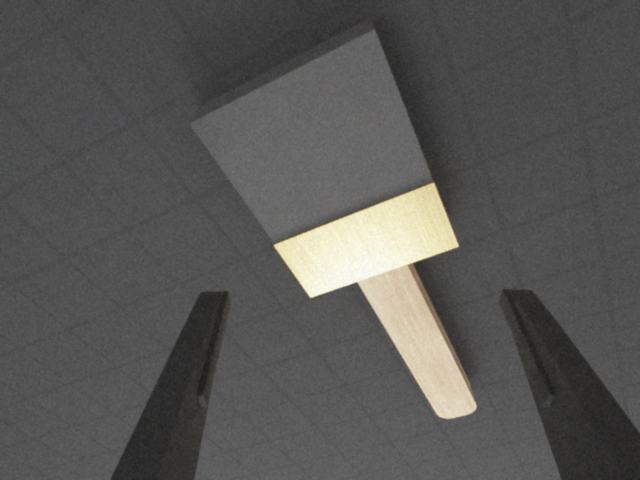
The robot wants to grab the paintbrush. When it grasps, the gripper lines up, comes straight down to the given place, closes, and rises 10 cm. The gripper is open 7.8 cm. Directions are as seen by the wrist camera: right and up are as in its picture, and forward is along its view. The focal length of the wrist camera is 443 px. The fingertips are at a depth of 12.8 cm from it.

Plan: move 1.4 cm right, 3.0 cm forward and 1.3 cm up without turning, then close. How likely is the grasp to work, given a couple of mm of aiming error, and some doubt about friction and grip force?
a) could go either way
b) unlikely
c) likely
a

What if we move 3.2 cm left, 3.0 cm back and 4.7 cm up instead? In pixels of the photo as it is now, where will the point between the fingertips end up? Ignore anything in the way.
(231, 98)

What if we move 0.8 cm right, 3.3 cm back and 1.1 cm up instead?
(417, 264)
